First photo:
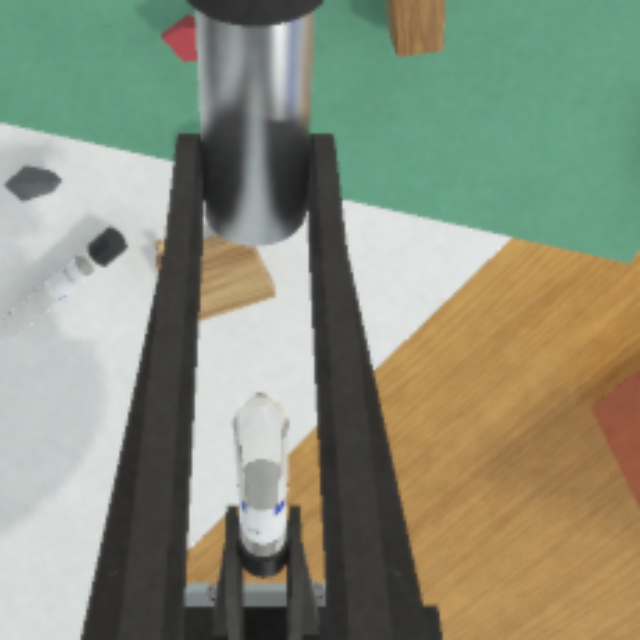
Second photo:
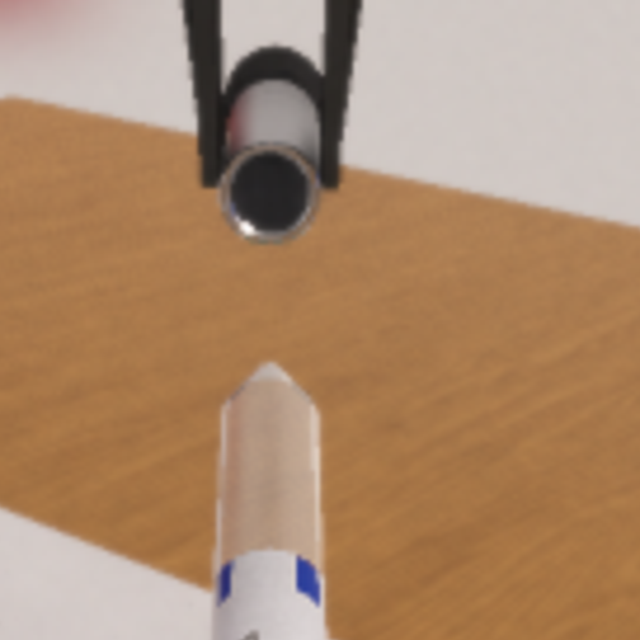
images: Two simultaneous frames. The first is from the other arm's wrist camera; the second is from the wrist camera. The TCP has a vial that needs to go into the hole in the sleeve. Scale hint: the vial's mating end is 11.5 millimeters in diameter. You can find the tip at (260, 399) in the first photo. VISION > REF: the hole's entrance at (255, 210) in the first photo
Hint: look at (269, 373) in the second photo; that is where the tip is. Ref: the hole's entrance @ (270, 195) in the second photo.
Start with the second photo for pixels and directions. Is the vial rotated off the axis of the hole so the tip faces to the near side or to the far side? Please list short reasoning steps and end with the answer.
If it were straight, the vial would be seen about 23° from end-on
It's seen about 32° from end-on
Its tail end leans 32 - 23 = 9° to the far side, so its tip points to the near side
=> near side
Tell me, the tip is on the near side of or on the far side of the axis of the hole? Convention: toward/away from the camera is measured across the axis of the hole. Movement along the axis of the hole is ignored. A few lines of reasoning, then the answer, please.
The second photo: tip at (269, 373), hole at (270, 195)
The first photo: tip at (260, 399), hole at (255, 210)
Let g be the gap along the axis, d the offset away from the second photo's camera, and s the offset to the right in the second photo
s ≈ 1.1 mm
In the second photo it looks 21.1 mm out along the axis: 0.29 g + 0.96 d - 0.01 s = 21.1
In the first photo it looks 36.8 mm out along the axis: 0.72 g - 0.69 d - 0.03 s = 36.8
Solving: g = 56.0 mm, d = 5.1 mm
=> far side
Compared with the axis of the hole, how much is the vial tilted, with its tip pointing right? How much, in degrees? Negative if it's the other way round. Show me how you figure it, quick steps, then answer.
Tip at (269, 373)
30 mm back along its center line: (269, 521)
If it were straight, that would be at (265, 485)
The difference has a component of 5.7 px right
At about 9.17 px/mm, that's 5.7 / 9.17 = 0.6 mm
Its tail end leans asin(0.6 / 30) = 1° that way, so its tip points left
=> -1
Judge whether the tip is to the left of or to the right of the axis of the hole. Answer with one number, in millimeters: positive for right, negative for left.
1.1
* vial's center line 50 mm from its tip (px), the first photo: (262, 497)
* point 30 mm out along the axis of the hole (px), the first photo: (255, 335)
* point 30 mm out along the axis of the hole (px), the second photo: (266, 261)
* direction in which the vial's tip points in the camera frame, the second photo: [0.00, -0.69, 0.72]
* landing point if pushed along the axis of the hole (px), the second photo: (275, 228)
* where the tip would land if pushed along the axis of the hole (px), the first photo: (261, 188)
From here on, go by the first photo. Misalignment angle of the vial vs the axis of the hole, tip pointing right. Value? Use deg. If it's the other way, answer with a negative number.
-1
